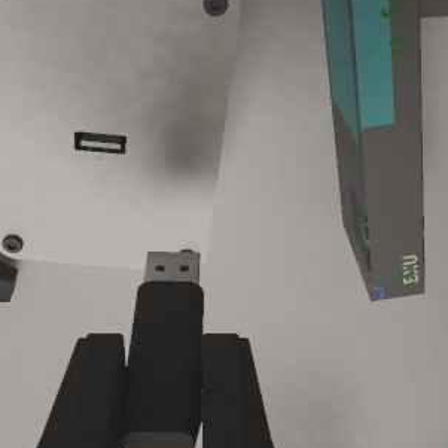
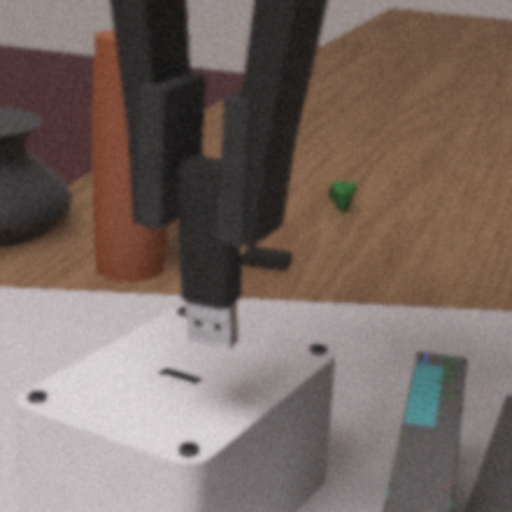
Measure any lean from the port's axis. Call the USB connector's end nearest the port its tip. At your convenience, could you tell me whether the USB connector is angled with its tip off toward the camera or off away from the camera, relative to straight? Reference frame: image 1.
Toward
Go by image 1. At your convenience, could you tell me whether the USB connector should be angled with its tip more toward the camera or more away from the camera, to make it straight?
Away
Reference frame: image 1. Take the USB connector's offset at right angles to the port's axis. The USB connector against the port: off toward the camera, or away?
away
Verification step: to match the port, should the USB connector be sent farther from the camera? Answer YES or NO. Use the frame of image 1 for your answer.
NO
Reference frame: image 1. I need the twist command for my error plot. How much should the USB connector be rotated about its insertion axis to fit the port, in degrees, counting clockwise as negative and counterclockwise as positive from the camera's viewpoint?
-5.9°
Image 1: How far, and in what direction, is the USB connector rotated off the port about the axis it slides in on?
5.9 degrees counterclockwise
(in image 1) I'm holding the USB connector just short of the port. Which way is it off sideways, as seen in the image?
Right.
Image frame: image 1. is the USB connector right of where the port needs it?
yes
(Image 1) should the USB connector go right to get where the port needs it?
no
